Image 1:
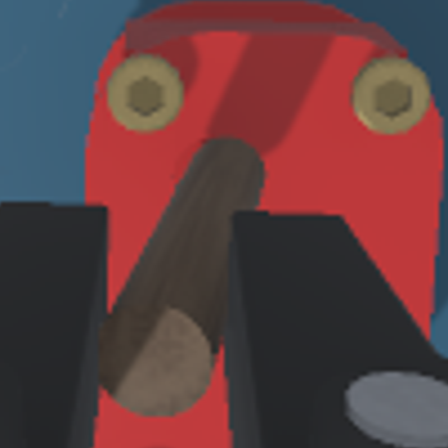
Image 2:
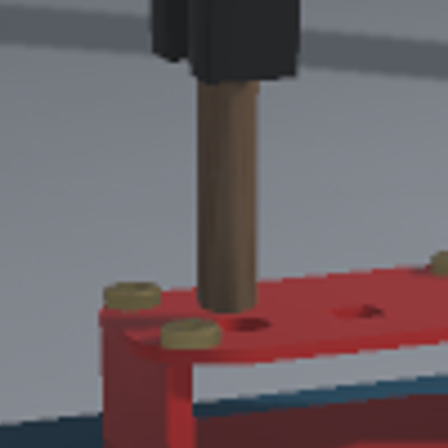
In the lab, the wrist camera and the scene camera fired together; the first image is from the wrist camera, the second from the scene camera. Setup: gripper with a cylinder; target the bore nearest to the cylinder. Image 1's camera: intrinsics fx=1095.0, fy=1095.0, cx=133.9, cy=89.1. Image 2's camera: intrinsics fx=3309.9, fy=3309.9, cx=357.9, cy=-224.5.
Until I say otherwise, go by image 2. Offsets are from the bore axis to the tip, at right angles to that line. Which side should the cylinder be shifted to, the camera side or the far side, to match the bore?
The camera side, 0.8 mm.
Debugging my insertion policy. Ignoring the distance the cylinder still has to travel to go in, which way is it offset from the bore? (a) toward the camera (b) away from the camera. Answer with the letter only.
b
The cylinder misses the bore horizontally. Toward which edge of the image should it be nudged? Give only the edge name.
right
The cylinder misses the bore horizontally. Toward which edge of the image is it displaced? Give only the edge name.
left
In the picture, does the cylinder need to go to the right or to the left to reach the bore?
It needs to go to the right.
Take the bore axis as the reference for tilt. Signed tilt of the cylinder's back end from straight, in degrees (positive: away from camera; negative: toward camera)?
-11°
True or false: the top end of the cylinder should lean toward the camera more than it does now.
False
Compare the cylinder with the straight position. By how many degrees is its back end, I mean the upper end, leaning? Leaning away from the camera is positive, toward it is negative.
-11°
